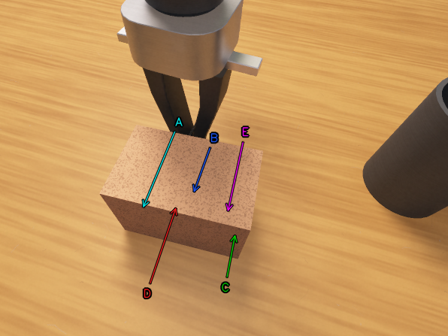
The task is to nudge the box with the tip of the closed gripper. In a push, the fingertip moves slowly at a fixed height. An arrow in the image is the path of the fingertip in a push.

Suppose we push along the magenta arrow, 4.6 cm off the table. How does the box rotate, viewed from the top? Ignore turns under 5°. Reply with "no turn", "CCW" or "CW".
CW
